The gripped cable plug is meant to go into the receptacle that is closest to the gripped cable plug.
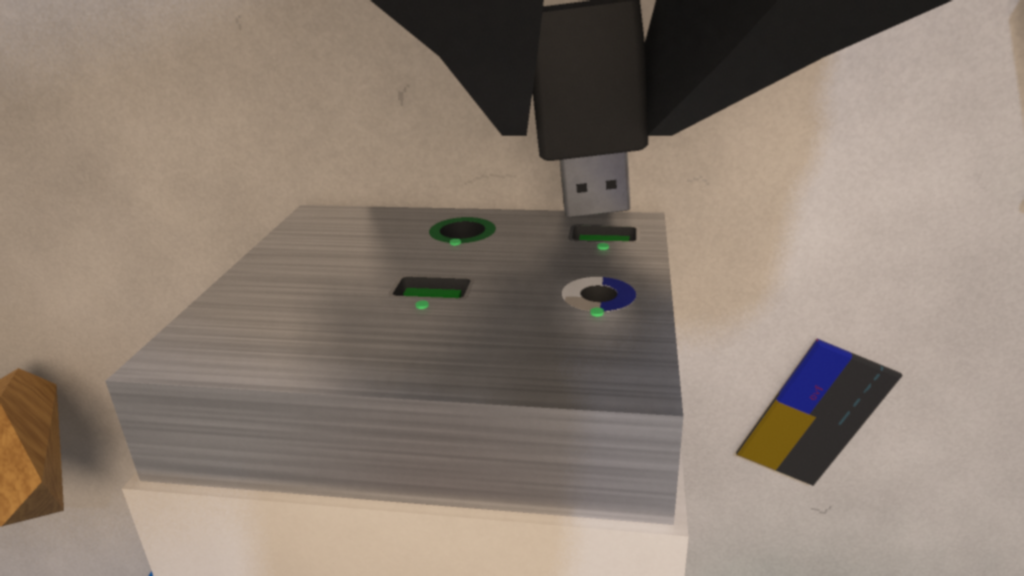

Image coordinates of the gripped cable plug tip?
[596, 207]
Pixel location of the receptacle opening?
[604, 233]
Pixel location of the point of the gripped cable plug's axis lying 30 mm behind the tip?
[583, 31]
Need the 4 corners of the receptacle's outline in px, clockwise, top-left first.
[574, 225], [636, 227], [636, 241], [571, 240]
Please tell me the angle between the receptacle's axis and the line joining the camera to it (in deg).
67 degrees
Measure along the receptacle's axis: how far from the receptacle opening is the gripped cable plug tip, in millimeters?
6.4 mm
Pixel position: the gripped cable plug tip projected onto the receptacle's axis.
[605, 200]
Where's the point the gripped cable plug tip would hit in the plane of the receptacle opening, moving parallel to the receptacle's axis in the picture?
[595, 241]
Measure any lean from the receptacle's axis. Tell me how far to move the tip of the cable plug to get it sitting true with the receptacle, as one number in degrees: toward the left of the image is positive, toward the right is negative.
5°
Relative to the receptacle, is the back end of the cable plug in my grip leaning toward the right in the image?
No
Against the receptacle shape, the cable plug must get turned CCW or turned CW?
CW
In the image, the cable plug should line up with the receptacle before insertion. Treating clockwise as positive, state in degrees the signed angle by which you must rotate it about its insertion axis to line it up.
+9°
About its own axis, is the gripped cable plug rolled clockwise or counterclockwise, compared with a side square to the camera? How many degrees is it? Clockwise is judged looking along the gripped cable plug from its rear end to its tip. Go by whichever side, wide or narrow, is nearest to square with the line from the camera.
counterclockwise, 5 degrees
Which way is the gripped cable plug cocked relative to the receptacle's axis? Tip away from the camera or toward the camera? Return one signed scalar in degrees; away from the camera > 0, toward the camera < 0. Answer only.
-1
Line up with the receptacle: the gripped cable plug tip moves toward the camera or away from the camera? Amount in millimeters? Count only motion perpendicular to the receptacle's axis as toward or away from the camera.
away, 3.6 mm
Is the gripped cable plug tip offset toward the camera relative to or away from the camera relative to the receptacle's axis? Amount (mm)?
toward, 3.6 mm
